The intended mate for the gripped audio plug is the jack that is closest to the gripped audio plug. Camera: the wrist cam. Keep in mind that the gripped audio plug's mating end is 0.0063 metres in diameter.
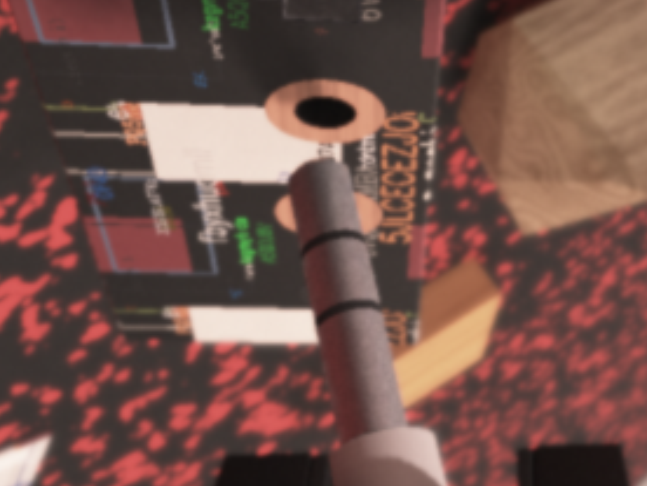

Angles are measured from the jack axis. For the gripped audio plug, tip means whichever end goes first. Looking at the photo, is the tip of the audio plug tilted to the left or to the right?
To the left.
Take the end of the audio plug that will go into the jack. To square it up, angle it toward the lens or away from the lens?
Toward the lens
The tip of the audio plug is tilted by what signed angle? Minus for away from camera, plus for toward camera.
-4°
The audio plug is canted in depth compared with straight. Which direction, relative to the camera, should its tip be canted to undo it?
Toward the camera
